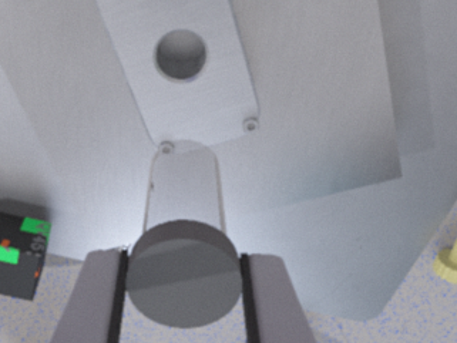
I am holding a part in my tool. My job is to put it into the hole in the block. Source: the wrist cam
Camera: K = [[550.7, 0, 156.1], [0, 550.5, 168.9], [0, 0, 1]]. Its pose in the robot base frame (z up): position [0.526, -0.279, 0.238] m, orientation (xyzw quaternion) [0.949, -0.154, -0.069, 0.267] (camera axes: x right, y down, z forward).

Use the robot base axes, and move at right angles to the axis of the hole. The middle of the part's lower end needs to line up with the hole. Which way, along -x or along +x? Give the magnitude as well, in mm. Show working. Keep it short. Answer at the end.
Move right ≈ -1.8 mm, along [0.95, -0.32, 0.00]
Move farther from the camera ≈ 0.1 mm, along [-0.32, -0.95, 0.00]
x: -1.8 × 0.95 + 0.1 × -0.32 = -1.7 mm
Final answer: -x, 1.7 mm
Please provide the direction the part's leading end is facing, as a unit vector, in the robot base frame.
[-0.01, -0.04, -1.00]
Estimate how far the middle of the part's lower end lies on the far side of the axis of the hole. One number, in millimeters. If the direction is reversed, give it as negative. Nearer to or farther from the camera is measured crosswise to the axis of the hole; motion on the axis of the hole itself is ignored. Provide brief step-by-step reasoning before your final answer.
Leading end at [184, 169], hole at [181, 57]
Gap along the axis ≈ 79.5 mm
Pushed straight in, it lands at [185, 56]
Its miss has a component of 0.3 px closer to the camera
Scale that way ≈ 2.56 px/mm
Offset = 0.3 / 2.56 = 0.1 mm
Final answer: -0.1
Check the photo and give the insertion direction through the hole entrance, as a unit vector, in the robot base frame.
[0.00, 0.00, -1.00]
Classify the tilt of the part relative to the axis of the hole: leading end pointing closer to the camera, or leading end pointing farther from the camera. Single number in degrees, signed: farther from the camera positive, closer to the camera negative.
+3
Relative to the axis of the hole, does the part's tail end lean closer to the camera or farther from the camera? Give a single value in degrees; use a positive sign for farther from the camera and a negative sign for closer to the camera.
-3
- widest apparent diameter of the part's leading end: 63 px
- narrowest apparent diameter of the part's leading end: 55 px
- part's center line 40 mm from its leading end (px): [183, 273]
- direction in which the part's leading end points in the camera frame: [0.05, -0.49, 0.87]
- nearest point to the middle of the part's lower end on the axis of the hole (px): [177, 169]
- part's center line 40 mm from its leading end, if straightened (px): [183, 280]
